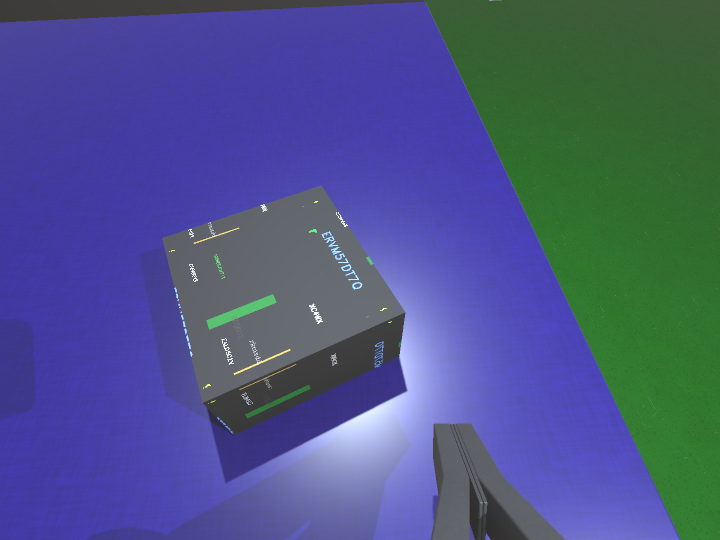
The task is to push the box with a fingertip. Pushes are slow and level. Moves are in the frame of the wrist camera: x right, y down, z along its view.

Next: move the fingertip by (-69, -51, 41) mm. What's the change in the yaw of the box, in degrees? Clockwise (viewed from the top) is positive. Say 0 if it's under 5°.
0

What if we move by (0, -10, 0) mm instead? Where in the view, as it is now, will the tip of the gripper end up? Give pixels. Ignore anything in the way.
(452, 412)

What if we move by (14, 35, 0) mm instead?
(490, 538)

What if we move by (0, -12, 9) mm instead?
(446, 398)

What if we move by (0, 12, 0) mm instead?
(452, 472)
